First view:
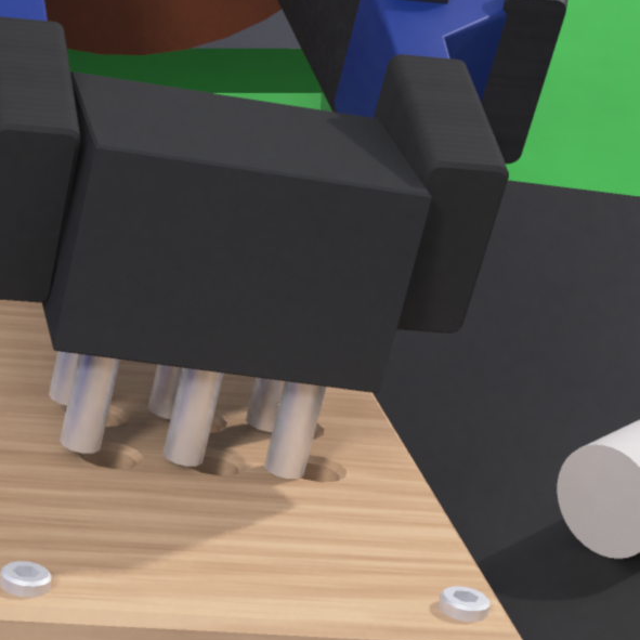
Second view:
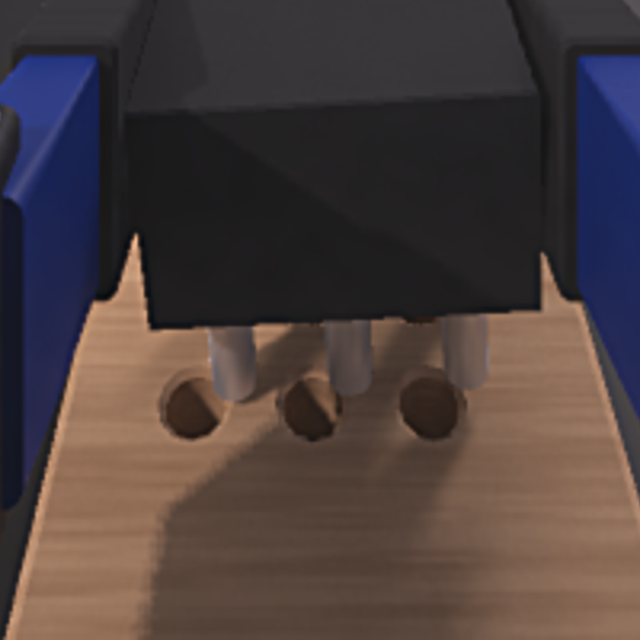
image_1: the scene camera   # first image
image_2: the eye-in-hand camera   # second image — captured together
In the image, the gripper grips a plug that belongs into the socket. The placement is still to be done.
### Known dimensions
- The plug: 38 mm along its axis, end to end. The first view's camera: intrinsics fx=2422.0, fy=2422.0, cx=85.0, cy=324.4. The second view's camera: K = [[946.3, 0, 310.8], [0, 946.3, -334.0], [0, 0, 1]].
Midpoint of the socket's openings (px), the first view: (204, 440)
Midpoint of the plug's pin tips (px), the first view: (175, 432)
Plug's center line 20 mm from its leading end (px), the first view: (211, 275)
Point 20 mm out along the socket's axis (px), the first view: (228, 280)
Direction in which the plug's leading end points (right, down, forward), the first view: [-0.19, 0.90, 0.38]
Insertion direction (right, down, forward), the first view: [-0.12, 0.93, 0.34]
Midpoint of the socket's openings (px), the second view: (312, 345)
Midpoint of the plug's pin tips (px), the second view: (348, 321)
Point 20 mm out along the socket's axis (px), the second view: (312, 197)
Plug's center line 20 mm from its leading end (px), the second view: (338, 166)
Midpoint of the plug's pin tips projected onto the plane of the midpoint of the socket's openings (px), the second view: (348, 331)
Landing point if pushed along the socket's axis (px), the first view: (173, 444)
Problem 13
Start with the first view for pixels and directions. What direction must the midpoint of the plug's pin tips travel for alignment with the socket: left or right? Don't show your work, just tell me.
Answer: Right
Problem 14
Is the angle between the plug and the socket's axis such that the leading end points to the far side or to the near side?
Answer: Far side
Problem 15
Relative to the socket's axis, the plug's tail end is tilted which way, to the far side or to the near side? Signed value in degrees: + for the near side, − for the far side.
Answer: 2
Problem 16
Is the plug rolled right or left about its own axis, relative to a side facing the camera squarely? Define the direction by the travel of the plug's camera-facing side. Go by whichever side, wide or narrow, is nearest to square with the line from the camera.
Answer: Right
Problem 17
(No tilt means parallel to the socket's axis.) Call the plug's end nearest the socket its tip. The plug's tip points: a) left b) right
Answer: a
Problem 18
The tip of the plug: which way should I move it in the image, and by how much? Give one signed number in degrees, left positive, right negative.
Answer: -4°
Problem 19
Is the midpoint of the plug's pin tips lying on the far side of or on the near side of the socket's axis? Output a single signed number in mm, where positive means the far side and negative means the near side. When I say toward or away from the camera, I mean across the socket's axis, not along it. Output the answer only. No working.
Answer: -2
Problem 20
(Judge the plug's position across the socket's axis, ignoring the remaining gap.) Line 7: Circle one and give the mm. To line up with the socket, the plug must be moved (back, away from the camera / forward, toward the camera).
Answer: Back, away from the camera, 2 mm
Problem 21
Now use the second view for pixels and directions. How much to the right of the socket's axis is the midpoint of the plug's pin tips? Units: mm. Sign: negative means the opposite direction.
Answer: 4
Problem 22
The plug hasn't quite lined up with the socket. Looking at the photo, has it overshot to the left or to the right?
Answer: It has overshot to the right.
